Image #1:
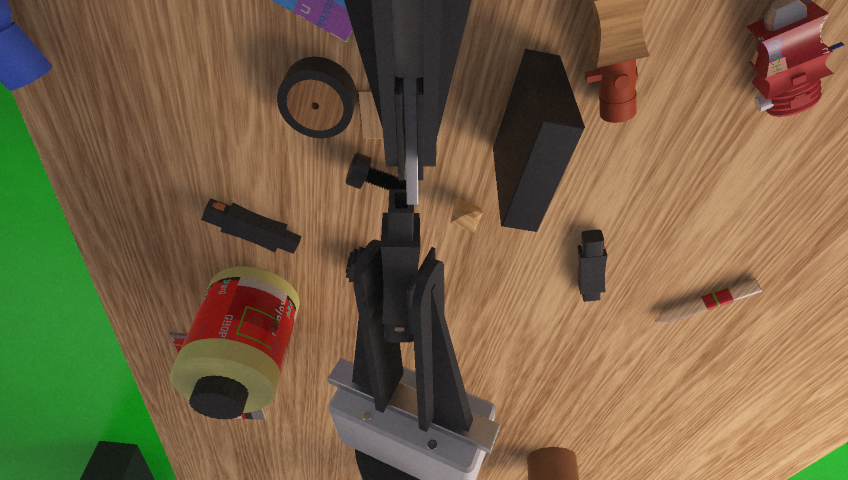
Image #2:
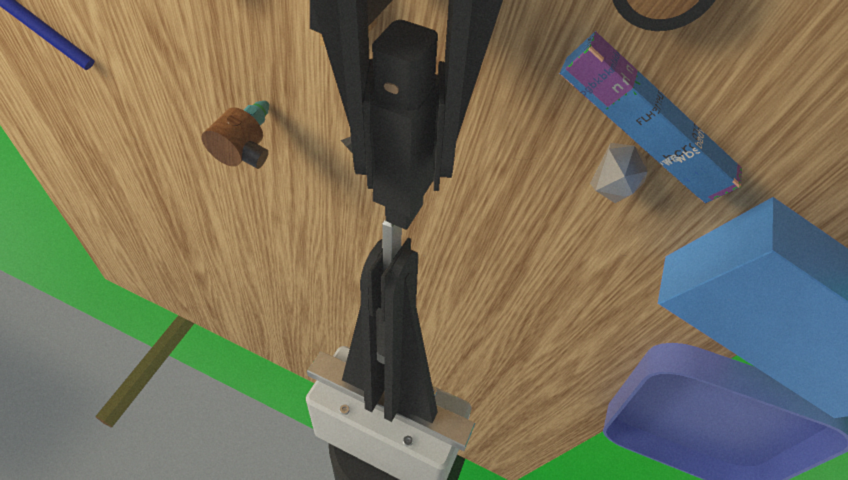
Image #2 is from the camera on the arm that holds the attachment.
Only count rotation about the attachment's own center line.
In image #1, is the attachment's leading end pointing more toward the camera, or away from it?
Toward
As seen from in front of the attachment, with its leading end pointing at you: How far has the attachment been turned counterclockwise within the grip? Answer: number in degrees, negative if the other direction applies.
26
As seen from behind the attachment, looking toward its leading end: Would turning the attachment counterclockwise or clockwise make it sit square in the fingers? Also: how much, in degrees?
26° counterclockwise
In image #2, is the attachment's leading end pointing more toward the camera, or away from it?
Away
